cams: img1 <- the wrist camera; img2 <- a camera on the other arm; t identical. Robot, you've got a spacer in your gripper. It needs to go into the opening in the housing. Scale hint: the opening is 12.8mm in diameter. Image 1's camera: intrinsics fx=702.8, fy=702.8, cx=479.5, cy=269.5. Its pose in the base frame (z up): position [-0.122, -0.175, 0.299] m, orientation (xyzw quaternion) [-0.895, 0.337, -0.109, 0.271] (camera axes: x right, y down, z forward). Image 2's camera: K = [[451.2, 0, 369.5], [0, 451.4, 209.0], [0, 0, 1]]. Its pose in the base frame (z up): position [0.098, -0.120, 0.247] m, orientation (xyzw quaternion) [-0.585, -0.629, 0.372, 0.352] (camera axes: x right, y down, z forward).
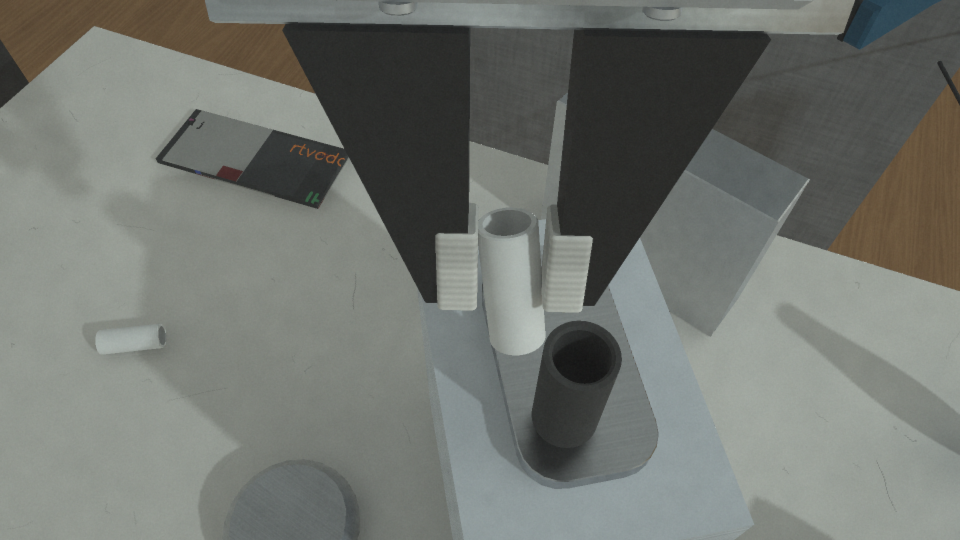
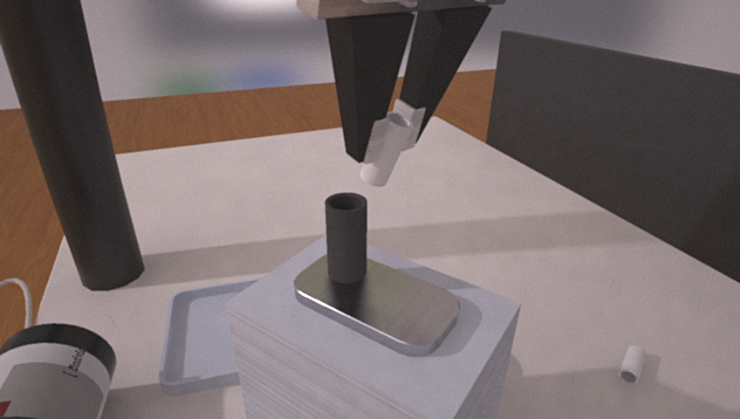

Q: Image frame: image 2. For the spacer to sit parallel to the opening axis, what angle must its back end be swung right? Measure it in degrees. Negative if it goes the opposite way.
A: -19
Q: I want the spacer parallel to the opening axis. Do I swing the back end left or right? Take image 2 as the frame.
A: left
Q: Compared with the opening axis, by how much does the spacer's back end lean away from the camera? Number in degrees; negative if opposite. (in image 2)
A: -11
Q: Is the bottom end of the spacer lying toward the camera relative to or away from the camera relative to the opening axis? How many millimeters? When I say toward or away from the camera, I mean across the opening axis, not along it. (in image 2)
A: away, 9 mm
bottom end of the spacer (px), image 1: (517, 336)
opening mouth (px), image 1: (582, 354)
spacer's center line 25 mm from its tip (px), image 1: (508, 234)
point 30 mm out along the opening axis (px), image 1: (604, 277)
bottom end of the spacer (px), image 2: (373, 177)
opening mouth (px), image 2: (346, 201)
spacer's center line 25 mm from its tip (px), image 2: (396, 125)
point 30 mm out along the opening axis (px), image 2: (344, 128)
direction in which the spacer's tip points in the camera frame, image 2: [-0.34, 0.73, 0.59]
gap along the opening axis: 6 mm
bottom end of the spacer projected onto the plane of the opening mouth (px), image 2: (373, 191)
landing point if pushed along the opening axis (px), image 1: (515, 350)
